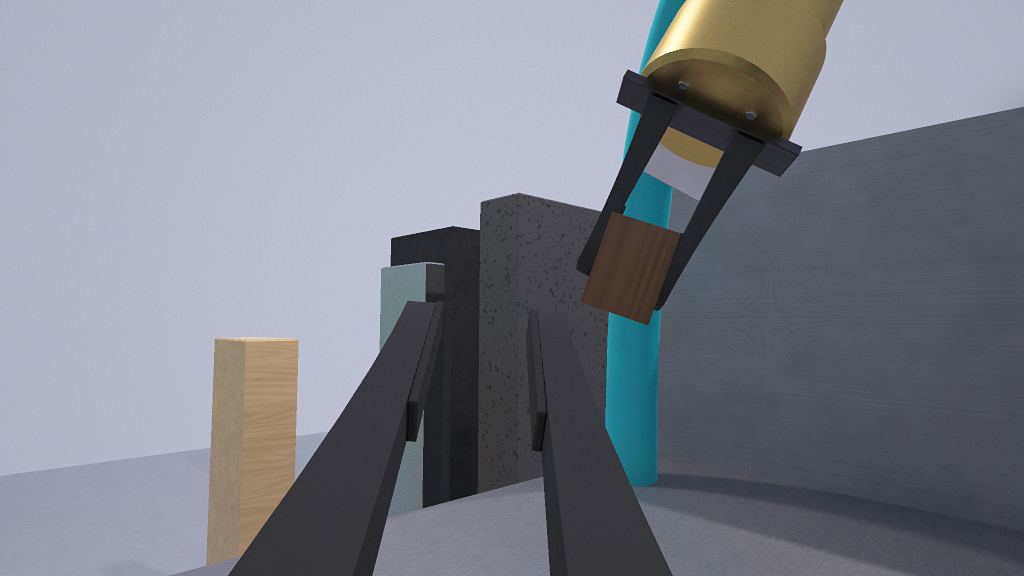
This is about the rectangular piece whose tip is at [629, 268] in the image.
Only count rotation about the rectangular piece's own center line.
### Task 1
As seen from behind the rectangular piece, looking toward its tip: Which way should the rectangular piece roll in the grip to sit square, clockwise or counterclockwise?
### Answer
counterclockwise
